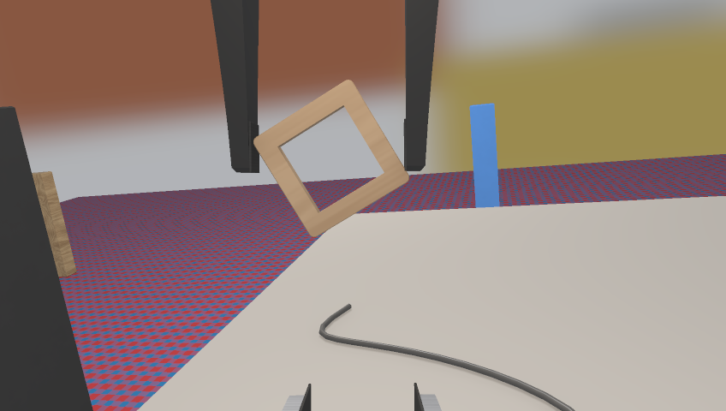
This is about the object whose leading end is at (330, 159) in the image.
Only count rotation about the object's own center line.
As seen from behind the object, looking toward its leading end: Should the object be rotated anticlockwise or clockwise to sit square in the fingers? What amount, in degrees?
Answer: 31° anticlockwise
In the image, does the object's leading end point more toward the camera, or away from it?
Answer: toward
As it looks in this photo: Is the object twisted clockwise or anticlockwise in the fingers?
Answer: anticlockwise
